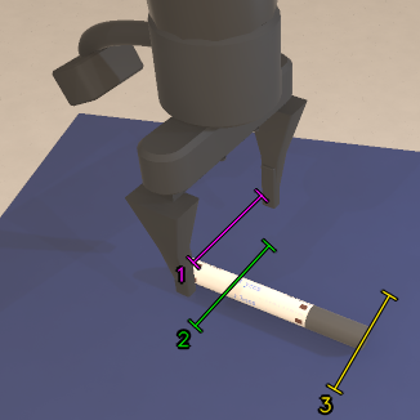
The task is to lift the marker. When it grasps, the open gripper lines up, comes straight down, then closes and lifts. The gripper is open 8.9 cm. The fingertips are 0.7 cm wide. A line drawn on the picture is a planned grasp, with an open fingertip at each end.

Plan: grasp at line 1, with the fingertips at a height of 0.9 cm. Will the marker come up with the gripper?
No
